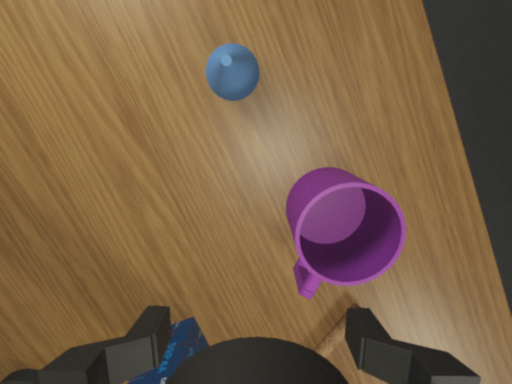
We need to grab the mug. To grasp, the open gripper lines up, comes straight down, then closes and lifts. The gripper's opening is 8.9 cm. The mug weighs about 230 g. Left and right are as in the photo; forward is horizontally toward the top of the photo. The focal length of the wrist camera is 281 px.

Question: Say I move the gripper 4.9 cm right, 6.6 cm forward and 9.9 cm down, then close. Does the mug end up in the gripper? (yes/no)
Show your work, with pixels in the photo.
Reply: Open fingertips: (264, 165) and (376, 165)
Their height above the table: 6.9 cm
Way in: clear.
Between the pads: nothing. They close 0.3 cm to the side of it.
Answer: no
